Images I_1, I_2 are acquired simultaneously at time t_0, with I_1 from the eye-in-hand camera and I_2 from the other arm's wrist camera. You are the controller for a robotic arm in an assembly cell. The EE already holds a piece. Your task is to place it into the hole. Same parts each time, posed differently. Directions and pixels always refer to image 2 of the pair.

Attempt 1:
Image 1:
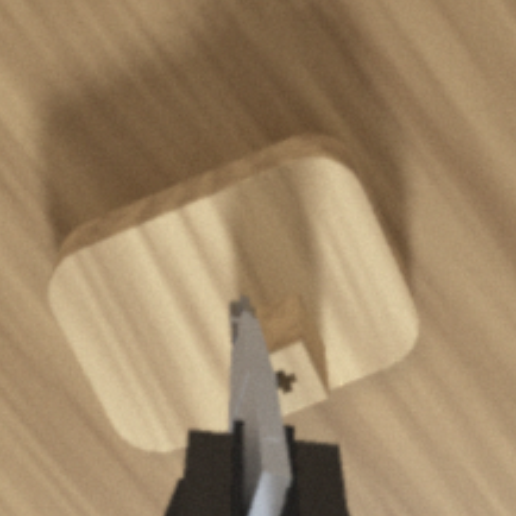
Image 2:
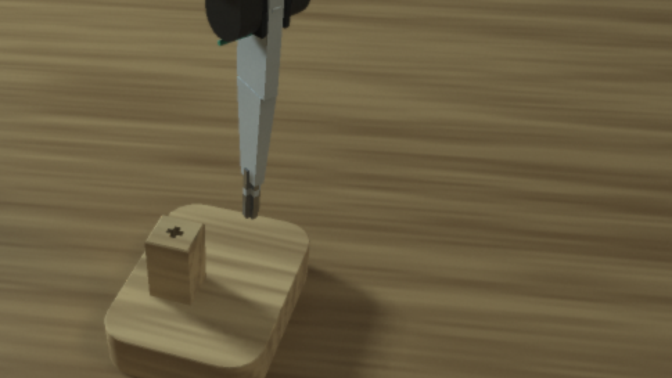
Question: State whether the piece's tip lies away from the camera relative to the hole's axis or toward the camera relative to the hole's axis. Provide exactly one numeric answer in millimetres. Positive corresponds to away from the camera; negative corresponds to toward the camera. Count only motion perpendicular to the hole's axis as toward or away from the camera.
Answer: -8.4
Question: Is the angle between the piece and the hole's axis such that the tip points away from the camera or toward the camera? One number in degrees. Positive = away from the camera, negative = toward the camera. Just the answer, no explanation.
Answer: 5
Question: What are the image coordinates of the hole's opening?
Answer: (174, 232)
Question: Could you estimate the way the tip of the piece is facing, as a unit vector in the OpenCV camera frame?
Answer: [0.03, 0.62, 0.79]
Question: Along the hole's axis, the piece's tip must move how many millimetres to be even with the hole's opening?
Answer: 11.2 mm

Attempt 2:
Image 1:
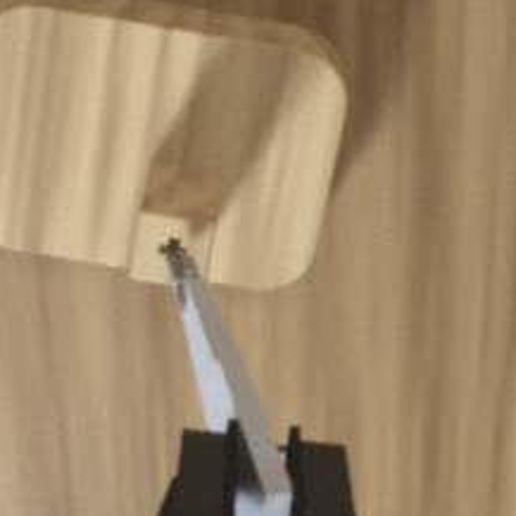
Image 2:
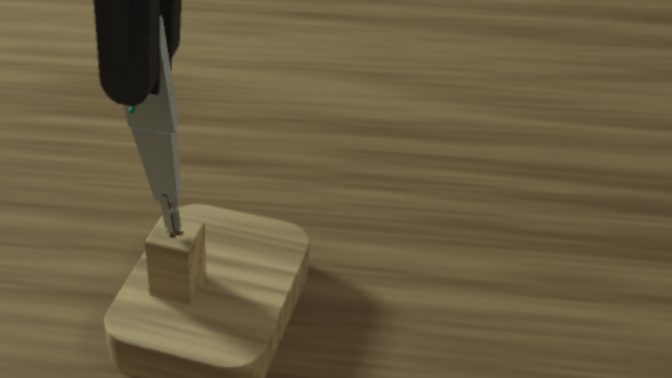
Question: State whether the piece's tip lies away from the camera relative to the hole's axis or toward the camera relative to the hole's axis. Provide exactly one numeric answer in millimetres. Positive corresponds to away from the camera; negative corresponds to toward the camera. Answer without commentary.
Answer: -1.0
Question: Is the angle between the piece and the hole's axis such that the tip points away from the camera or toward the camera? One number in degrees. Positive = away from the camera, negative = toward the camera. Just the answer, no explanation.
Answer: 13
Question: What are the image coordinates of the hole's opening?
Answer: (174, 232)
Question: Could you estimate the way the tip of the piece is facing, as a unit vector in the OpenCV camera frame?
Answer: [0.11, 0.50, 0.86]
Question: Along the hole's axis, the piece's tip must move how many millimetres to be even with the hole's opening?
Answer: 2.0 mm

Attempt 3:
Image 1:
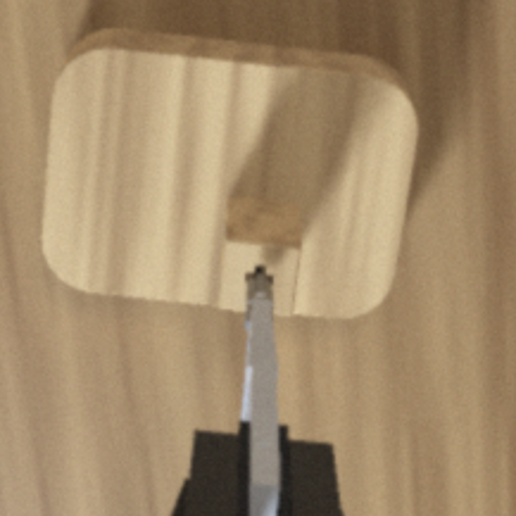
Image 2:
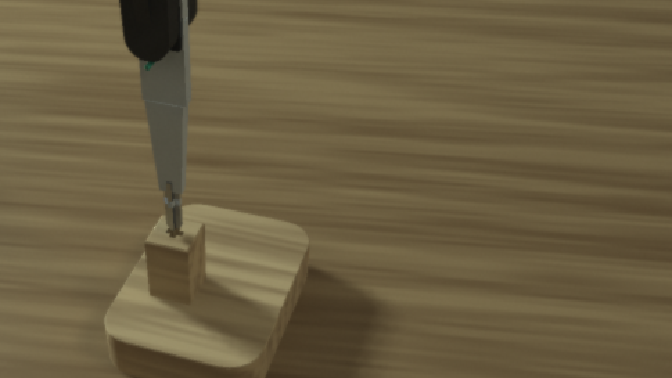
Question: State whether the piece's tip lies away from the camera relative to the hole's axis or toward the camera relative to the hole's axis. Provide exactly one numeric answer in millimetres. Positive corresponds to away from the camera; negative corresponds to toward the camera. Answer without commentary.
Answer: 0.0
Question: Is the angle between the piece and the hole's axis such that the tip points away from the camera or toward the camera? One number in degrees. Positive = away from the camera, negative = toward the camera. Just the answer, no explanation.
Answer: 0
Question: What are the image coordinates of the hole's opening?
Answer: (174, 232)
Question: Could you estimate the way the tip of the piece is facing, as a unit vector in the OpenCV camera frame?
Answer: [0.04, 0.68, 0.73]
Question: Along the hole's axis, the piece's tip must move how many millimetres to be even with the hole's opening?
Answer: 1.6 mm

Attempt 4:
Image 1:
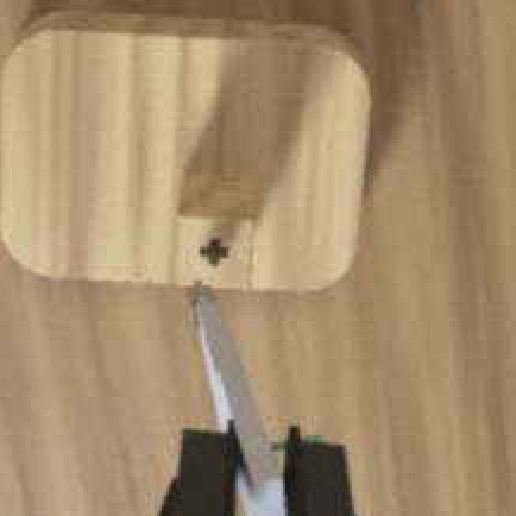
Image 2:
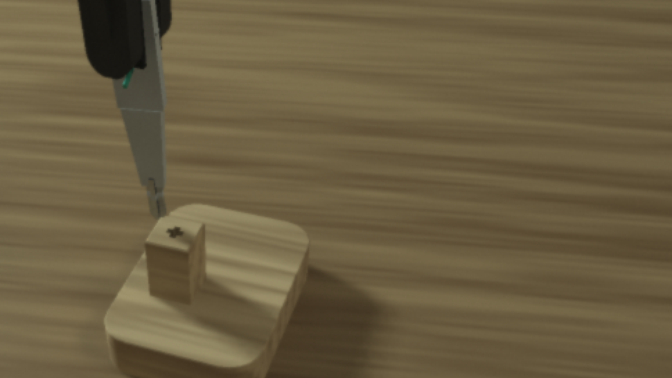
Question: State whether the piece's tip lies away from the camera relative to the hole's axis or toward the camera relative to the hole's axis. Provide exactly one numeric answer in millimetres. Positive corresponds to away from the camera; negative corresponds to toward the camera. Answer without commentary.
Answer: 4.0
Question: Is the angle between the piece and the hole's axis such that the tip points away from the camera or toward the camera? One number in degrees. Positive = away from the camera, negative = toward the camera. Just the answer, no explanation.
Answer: 9
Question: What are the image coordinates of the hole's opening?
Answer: (174, 232)
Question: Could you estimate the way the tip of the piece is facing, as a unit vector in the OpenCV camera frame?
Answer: [0.08, 0.55, 0.83]
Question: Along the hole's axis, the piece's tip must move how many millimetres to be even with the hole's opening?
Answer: 2.3 mm

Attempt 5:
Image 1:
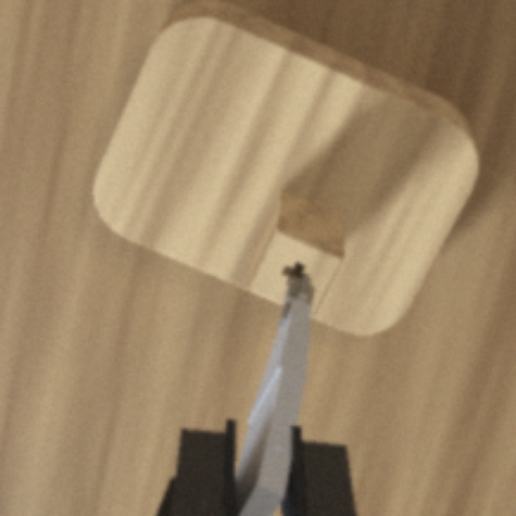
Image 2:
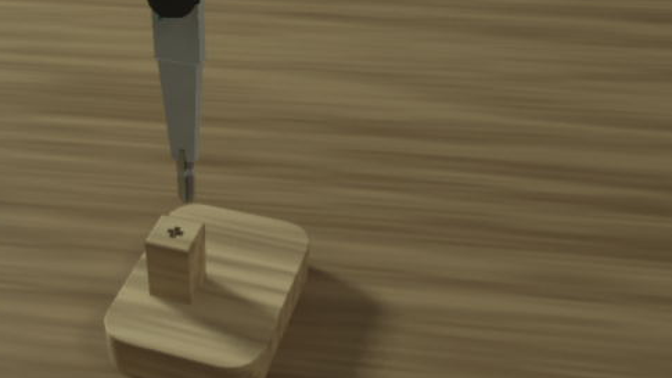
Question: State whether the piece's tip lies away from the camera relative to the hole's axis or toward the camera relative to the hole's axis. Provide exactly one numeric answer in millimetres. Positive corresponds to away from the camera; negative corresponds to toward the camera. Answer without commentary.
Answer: -1.2
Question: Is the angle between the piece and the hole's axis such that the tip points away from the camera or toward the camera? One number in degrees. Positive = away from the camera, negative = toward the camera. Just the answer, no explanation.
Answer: -4
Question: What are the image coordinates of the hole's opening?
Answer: (174, 232)
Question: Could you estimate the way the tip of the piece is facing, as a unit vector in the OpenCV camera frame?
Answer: [0.05, 0.73, 0.68]
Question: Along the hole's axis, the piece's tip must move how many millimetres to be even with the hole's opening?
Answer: 10.4 mm
